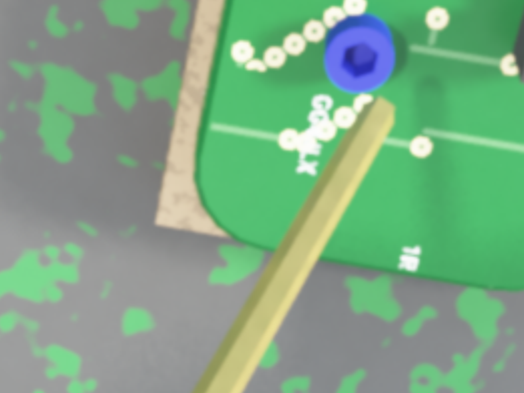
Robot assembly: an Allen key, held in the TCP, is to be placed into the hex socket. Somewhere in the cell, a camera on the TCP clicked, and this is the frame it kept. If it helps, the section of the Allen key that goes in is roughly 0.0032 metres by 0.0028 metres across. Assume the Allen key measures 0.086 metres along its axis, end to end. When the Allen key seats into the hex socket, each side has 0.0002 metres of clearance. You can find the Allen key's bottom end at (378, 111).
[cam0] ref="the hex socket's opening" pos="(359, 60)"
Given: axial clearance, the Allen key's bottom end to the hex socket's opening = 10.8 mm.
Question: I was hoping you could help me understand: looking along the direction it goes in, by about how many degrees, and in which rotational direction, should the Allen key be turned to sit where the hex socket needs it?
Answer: 9.3° clockwise

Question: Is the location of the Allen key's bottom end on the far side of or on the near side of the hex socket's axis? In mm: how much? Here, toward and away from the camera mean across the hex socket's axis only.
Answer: 1.6 mm to the far side

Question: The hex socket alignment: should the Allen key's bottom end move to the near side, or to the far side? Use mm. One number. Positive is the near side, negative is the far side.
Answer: 1.6

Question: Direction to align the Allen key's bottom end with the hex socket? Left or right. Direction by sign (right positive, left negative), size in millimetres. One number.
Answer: -1.2

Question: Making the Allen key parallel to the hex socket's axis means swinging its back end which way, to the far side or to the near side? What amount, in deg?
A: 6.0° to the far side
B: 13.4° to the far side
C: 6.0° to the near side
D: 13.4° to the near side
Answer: C
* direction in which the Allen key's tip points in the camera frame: [0.41, -0.58, 0.70]
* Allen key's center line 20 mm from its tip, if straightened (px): (388, 191)
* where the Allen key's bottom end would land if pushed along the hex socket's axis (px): (374, 74)
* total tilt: 18.7°
